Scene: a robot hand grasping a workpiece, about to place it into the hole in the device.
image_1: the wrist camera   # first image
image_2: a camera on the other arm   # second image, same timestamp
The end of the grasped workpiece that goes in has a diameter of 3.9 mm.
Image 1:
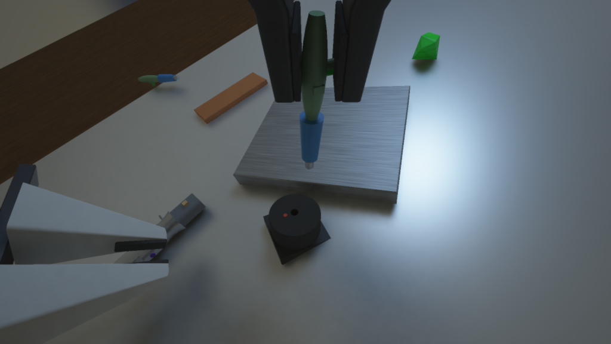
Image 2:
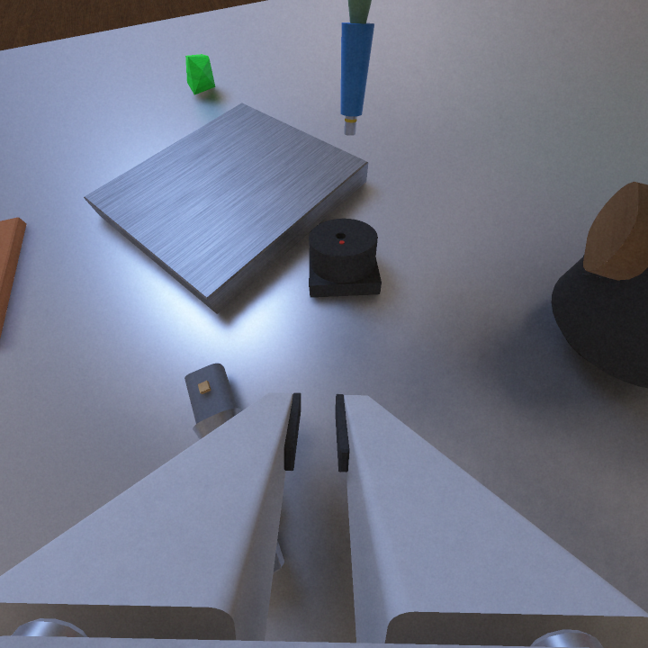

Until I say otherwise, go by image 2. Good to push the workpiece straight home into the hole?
No. Tilt the workpiece's rear end 3.5 degrees left, pivoting on its tip. Move the workpiece 2.7 mm left and 7.7 mm to the near side. Then guide it straight in.
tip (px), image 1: (309, 166)
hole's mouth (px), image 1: (294, 212)
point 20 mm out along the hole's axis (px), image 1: (292, 187)
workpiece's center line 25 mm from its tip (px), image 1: (311, 119)
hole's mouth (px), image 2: (341, 235)
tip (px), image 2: (349, 133)
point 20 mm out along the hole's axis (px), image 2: (341, 185)
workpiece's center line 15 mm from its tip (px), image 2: (354, 76)
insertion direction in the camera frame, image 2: [0.04, 0.66, 0.75]
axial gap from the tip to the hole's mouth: 33.6 mm
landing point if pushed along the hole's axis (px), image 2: (347, 225)
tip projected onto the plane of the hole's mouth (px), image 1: (309, 211)
